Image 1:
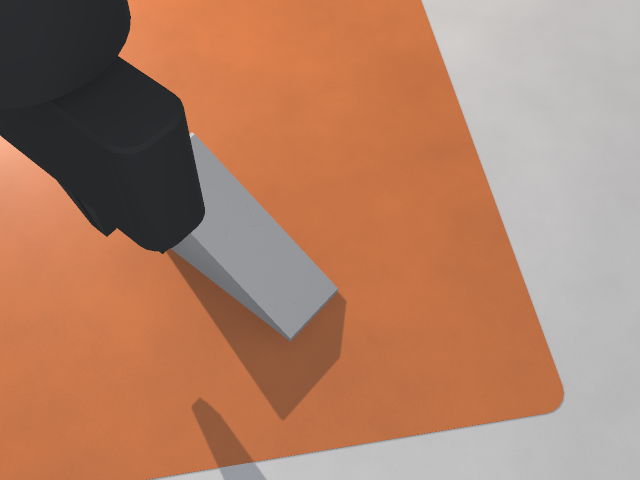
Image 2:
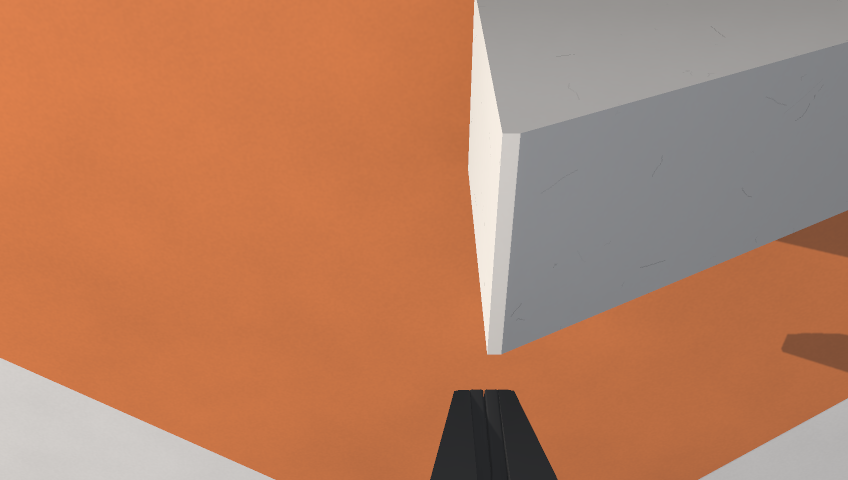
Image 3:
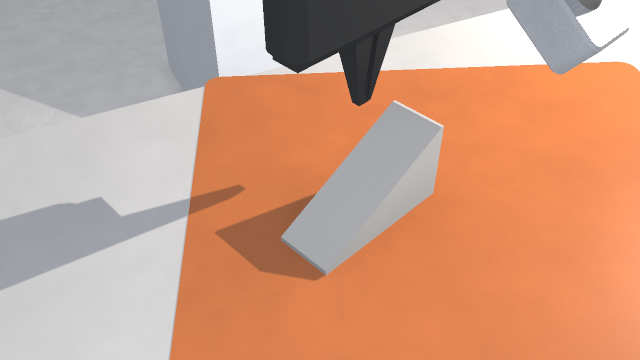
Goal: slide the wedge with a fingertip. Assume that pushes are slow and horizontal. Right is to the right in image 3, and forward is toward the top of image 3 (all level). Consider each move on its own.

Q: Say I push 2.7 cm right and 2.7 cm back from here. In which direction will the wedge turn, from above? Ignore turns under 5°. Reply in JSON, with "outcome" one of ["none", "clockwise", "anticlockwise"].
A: {"outcome": "clockwise"}

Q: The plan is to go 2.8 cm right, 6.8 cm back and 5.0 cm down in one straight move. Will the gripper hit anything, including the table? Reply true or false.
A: true

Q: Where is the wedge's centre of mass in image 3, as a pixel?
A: [377, 182]

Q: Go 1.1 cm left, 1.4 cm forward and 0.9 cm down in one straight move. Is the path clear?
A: Yes

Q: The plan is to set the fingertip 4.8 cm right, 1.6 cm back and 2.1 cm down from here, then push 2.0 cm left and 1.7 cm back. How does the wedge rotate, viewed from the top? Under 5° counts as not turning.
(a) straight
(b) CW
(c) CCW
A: a

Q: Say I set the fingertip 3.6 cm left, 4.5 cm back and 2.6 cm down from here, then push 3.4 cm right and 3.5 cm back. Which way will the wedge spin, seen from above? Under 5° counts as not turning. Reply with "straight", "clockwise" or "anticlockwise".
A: anticlockwise

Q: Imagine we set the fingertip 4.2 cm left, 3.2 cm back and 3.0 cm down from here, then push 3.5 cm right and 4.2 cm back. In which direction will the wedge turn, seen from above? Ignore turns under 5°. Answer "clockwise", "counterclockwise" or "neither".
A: counterclockwise

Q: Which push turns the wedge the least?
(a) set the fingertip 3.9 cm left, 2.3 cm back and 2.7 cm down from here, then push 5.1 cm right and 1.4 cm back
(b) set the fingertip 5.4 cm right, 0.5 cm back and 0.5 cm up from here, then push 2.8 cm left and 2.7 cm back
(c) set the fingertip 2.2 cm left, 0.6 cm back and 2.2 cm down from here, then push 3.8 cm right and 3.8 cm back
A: (b)

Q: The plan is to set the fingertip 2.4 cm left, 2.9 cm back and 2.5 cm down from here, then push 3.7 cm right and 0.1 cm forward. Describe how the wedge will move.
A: It slides, and turns clockwise by about 15° (seen from above).

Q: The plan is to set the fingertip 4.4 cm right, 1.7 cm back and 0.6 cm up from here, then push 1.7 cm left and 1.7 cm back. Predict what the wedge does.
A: It slides along with almost no turn.

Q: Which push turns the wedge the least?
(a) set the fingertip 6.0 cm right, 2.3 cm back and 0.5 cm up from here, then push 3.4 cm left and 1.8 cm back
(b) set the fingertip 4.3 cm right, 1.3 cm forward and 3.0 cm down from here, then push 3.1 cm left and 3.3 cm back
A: (a)
